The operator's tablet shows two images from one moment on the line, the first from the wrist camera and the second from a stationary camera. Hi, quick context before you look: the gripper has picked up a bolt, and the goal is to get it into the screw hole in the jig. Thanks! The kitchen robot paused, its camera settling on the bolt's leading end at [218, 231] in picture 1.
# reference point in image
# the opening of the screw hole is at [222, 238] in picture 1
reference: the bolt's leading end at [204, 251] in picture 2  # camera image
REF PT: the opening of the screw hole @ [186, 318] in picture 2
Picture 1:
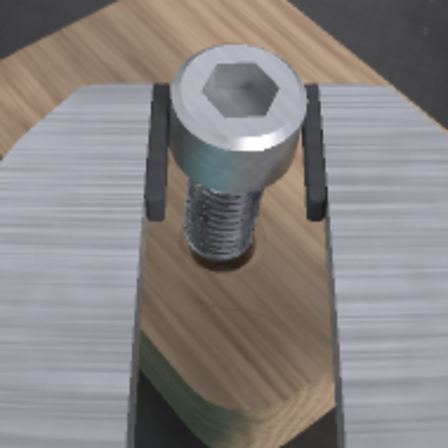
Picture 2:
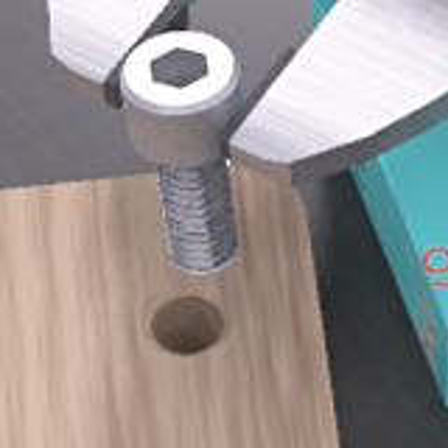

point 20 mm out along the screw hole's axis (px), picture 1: [220, 153]
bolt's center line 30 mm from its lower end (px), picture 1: [238, 100]
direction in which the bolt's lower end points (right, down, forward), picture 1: [-0.09, 0.60, 0.80]
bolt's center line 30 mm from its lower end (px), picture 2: [180, 79]
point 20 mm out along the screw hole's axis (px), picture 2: [174, 225]
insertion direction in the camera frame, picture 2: [0.03, 0.46, 0.89]
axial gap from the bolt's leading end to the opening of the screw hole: 9 mm
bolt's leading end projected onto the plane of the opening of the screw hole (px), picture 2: [209, 293]
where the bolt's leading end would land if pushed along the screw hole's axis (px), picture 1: [219, 267]
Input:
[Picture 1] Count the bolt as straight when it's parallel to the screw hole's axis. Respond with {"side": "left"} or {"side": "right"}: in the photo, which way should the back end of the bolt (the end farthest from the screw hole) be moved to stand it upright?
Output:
{"side": "left"}
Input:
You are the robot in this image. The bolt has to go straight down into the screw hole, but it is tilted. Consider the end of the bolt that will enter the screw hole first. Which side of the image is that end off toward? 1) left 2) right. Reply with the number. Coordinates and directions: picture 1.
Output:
1
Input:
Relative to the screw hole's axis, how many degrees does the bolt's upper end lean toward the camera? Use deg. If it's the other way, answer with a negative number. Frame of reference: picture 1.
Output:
5
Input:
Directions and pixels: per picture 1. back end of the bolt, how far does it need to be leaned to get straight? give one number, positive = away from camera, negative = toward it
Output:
+5°
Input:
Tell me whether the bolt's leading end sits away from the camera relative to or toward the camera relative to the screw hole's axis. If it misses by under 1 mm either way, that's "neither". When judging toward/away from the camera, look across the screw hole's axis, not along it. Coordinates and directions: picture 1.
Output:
toward
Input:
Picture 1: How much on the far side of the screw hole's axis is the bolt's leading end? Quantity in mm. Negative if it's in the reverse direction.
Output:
-5
